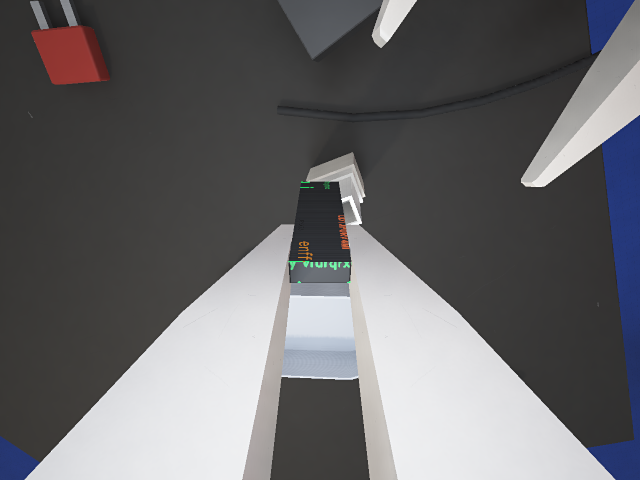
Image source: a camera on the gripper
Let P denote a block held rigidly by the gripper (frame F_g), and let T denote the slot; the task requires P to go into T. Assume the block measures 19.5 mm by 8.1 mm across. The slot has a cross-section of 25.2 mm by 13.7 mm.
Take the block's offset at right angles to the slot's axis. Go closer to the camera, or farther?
Farther.
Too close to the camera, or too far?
Too close.
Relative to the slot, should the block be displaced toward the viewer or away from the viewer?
Away from the viewer
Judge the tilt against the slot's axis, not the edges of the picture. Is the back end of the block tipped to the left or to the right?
right
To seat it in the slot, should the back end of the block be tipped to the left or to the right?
left
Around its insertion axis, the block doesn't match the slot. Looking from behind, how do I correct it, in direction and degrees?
Counter-clockwise by 22°
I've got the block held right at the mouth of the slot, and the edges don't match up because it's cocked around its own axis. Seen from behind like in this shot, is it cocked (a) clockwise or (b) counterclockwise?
a
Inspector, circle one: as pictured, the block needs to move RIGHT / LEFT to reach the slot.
Right
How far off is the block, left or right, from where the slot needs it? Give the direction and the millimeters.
9 mm left
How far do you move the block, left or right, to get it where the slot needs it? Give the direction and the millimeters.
9 mm right
